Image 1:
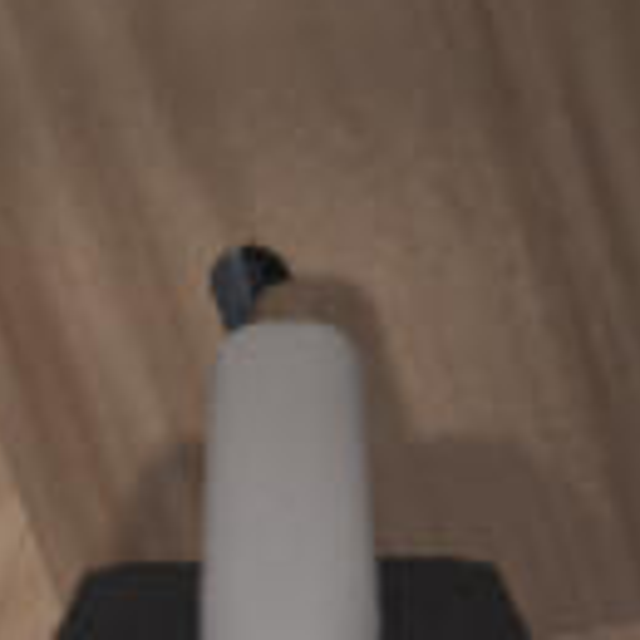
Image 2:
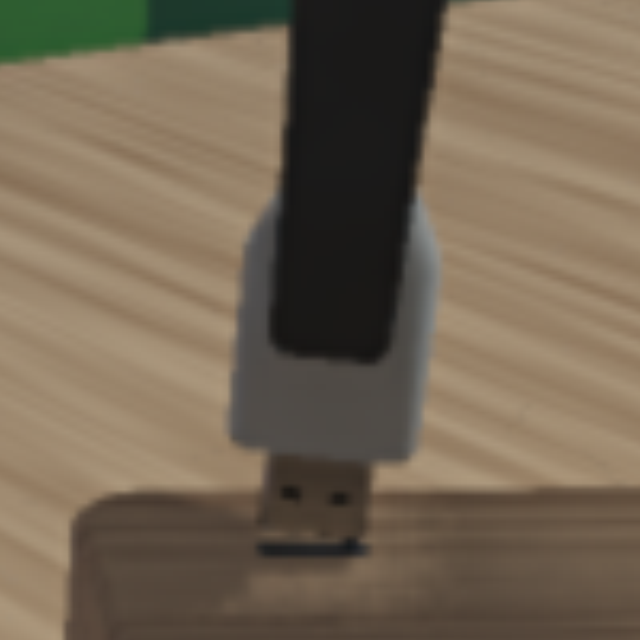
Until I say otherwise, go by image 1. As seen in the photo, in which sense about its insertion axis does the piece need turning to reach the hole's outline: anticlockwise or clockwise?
anticlockwise

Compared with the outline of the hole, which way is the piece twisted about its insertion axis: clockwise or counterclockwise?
It's twisted clockwise.
